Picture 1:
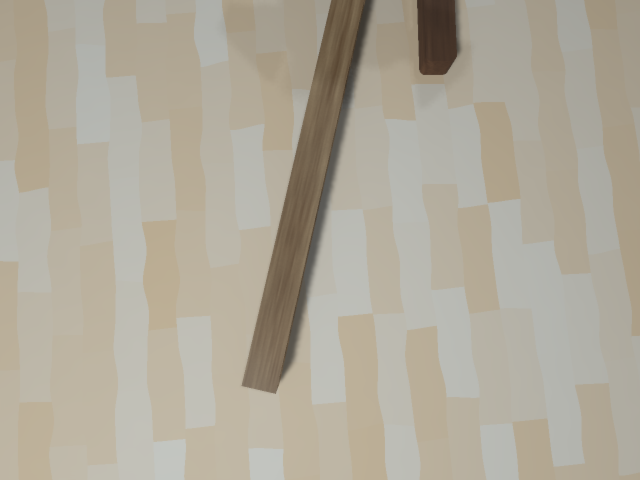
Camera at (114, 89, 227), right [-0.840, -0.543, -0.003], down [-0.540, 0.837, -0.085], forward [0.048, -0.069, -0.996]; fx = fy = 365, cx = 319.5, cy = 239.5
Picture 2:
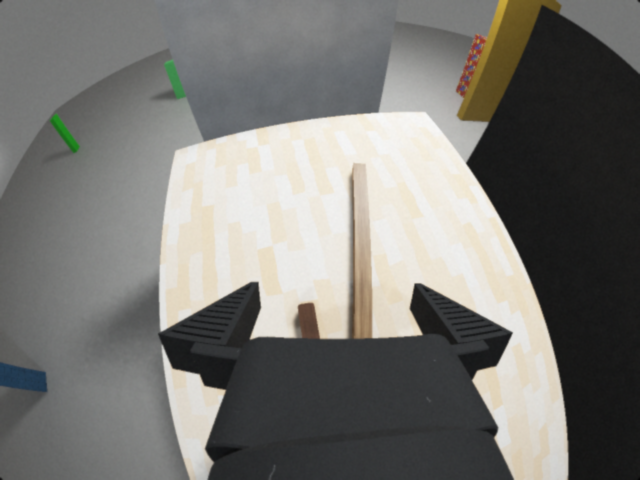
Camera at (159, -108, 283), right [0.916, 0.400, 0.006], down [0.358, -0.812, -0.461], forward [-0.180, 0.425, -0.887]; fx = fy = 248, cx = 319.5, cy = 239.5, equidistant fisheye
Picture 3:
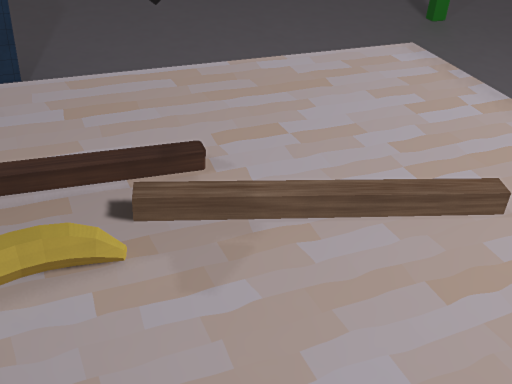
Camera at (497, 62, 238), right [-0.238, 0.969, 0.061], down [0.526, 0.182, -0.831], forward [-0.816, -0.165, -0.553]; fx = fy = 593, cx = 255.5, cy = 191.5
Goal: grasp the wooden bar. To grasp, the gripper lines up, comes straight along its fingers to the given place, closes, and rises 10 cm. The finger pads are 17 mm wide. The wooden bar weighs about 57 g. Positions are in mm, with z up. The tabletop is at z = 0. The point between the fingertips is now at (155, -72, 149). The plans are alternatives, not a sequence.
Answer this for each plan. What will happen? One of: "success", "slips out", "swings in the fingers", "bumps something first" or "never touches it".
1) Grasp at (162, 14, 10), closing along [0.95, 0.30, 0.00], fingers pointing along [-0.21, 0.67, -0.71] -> success
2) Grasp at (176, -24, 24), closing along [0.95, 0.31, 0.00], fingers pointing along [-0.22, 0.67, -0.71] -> slips out
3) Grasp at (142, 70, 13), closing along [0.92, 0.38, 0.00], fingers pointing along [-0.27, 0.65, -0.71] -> success
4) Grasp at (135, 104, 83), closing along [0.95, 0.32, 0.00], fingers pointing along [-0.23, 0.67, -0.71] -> never touches it
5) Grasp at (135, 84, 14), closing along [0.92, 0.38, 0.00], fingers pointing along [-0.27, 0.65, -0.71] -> success
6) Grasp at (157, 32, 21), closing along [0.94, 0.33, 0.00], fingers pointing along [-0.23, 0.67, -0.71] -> success
